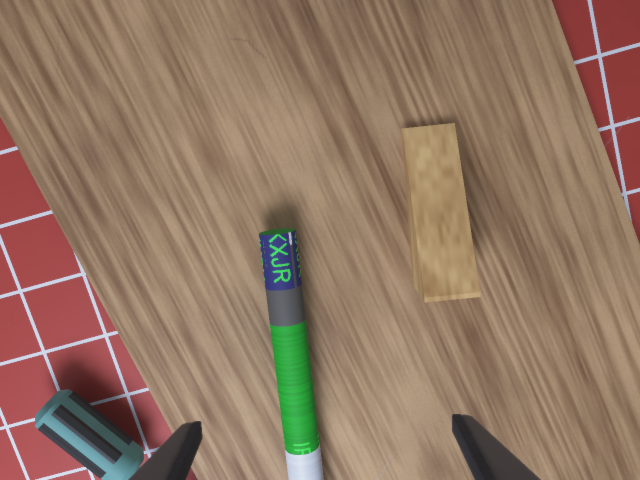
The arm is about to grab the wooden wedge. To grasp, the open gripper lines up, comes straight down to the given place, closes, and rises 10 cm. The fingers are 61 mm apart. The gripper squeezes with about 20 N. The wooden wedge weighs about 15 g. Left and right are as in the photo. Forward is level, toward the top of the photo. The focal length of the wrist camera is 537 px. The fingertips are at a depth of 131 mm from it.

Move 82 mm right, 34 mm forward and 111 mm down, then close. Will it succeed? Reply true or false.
false
